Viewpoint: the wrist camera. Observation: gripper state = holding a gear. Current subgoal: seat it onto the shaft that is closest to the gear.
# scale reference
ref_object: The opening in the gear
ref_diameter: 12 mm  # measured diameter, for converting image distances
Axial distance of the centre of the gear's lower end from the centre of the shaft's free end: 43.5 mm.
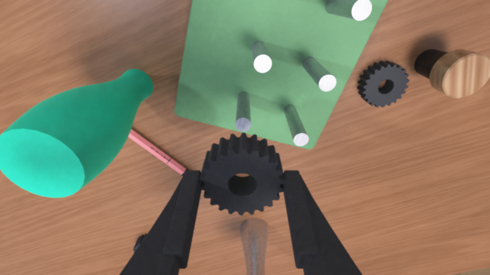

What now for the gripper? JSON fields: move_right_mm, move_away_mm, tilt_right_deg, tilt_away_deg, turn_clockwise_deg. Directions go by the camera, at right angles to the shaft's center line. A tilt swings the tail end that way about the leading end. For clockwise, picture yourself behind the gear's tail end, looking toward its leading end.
{"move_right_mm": 0.0, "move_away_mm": 0.7, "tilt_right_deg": 0, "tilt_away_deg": 0, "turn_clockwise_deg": 0}
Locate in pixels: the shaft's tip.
(243, 124)
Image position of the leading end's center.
(242, 166)
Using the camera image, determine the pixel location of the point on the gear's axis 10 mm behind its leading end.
(242, 180)
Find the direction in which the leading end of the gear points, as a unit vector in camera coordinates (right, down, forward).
[0.00, -0.50, 0.87]
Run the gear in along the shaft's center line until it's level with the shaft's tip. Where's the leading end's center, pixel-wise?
(243, 123)
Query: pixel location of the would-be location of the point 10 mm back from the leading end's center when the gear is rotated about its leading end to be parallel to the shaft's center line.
(242, 180)
